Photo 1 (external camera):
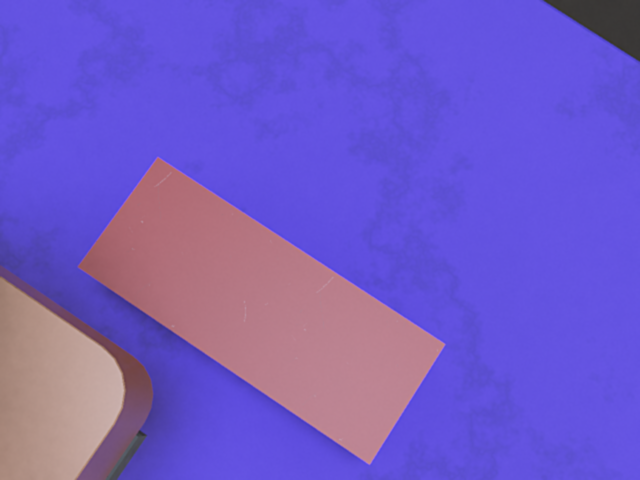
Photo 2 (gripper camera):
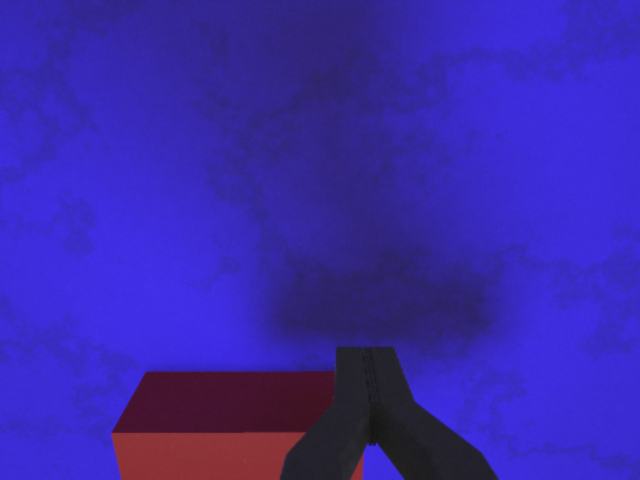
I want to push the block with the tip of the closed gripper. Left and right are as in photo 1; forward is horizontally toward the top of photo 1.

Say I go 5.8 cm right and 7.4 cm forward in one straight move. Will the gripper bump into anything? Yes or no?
Yes
